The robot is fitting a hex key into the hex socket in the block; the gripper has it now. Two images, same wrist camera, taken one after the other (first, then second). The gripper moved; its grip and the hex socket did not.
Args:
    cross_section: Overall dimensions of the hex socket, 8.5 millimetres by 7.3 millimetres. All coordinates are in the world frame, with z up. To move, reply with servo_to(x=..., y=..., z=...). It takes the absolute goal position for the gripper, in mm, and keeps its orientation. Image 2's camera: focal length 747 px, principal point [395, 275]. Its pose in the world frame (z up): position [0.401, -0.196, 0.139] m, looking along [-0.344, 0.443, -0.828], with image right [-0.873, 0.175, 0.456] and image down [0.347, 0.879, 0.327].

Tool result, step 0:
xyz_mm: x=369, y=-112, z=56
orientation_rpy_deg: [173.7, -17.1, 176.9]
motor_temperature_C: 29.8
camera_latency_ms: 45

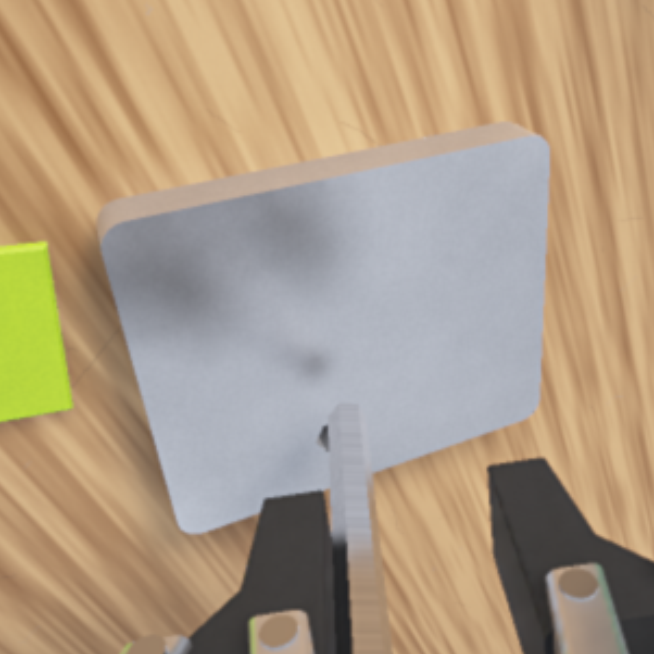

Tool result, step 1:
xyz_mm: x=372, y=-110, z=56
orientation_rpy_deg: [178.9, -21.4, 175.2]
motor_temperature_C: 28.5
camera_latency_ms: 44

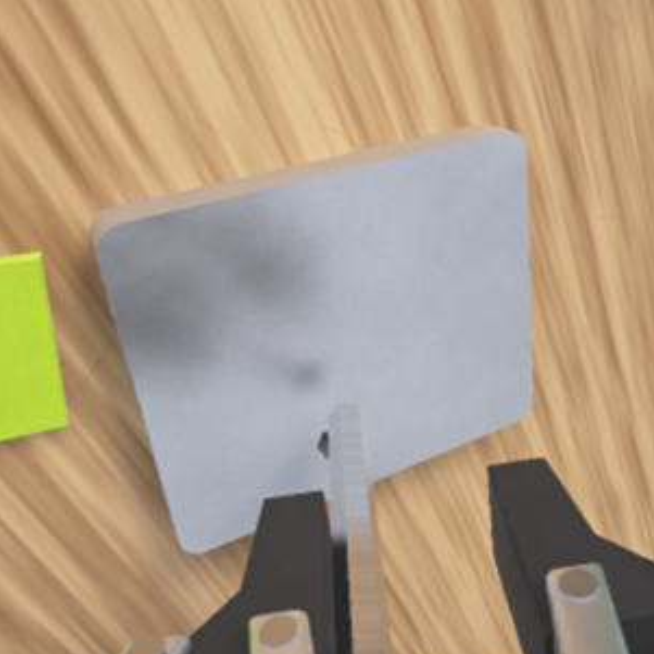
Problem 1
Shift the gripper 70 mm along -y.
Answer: servo_to(x=372, y=-180, z=56)

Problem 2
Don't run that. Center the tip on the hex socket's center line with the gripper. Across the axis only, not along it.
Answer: servo_to(x=374, y=-98, z=56)

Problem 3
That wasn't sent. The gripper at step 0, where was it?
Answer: x=369, y=-112, z=56
